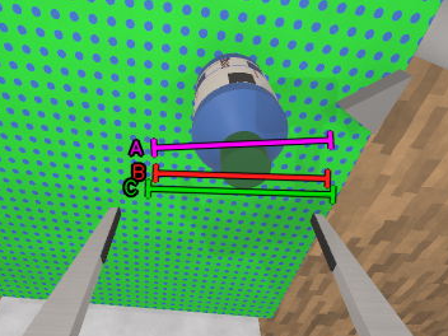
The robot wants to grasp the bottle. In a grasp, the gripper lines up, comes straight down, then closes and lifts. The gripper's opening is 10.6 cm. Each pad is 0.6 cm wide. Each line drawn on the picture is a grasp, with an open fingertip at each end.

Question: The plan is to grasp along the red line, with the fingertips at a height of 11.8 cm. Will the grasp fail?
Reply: Yes.
